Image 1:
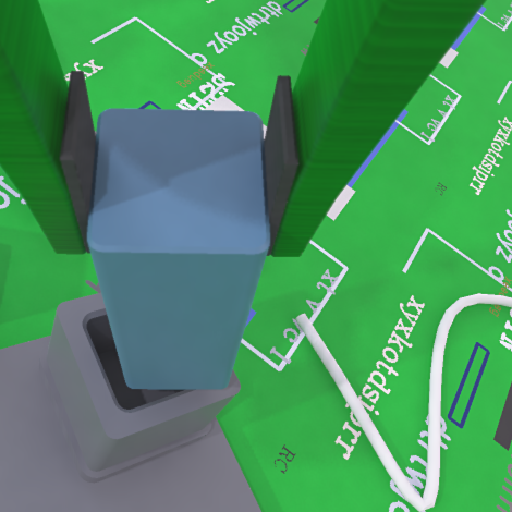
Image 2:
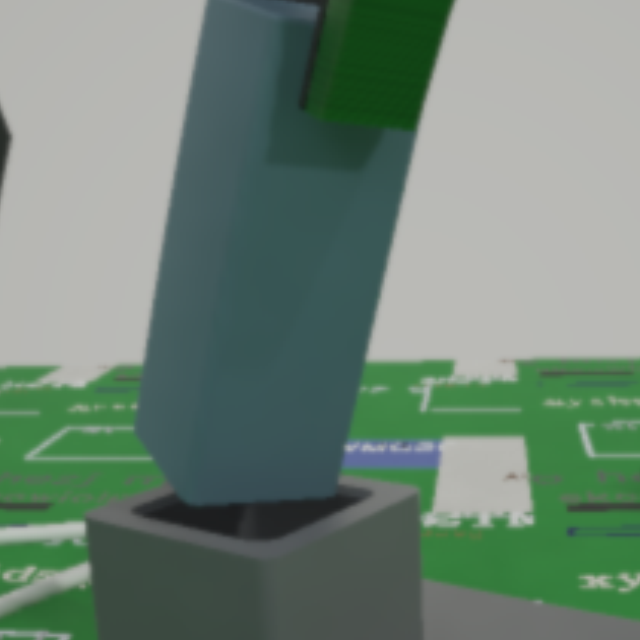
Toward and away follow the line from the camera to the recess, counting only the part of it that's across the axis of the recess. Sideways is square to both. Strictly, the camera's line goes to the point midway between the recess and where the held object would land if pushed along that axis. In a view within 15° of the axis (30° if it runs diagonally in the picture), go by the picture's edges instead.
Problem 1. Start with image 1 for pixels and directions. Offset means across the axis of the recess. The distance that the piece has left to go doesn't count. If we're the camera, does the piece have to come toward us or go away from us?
toward us

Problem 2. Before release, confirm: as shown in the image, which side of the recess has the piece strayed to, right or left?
Right

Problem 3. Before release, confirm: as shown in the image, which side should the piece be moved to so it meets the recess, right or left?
Left

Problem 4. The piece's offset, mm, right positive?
6 mm

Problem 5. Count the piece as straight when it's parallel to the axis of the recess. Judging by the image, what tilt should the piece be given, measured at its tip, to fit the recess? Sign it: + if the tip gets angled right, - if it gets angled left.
-11°

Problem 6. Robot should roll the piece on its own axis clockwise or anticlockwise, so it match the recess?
anticlockwise

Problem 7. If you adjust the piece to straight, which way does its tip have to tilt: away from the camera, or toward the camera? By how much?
Toward the camera, 13 degrees

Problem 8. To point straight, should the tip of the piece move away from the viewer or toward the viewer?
toward
